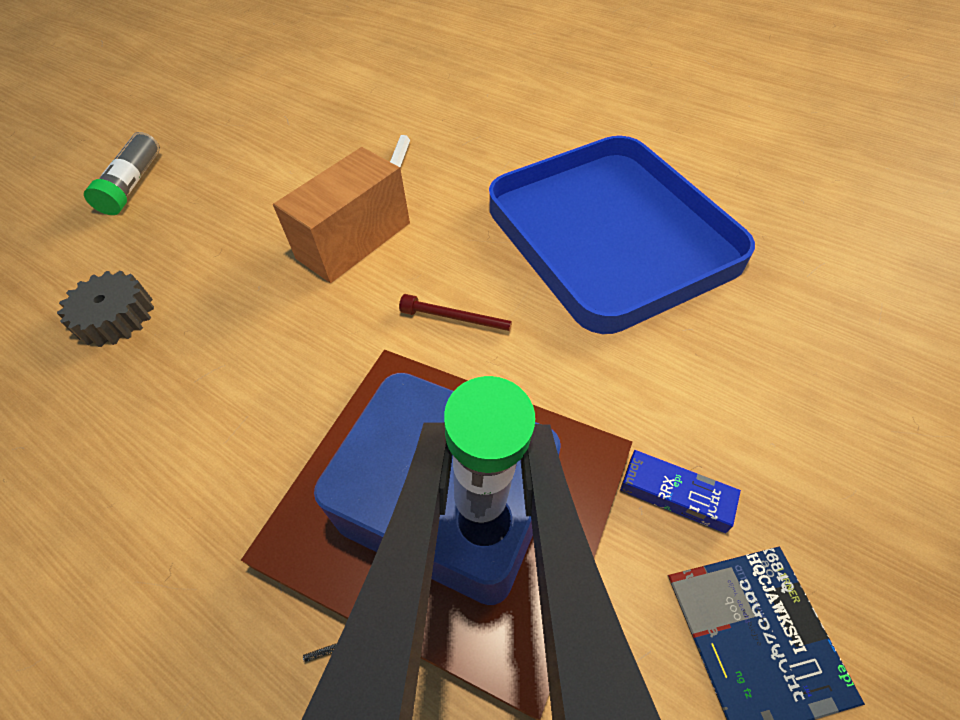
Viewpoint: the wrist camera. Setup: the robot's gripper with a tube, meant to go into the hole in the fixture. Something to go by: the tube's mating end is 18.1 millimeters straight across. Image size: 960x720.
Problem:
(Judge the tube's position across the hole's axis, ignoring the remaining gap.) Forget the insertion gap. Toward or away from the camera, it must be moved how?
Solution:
Toward the camera

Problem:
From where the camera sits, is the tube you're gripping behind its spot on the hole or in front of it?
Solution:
Behind

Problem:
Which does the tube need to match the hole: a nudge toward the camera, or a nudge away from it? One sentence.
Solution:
It needs a nudge toward the camera.

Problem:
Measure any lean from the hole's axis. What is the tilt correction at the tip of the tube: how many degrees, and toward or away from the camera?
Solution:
5° toward the camera

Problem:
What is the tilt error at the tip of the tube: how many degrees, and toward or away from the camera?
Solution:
5° away from the camera

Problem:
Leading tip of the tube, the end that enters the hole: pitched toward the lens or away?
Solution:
Away

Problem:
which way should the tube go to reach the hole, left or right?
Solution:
right

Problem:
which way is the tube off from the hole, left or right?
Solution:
left

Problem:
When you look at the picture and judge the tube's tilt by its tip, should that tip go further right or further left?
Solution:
The tip should go further right.
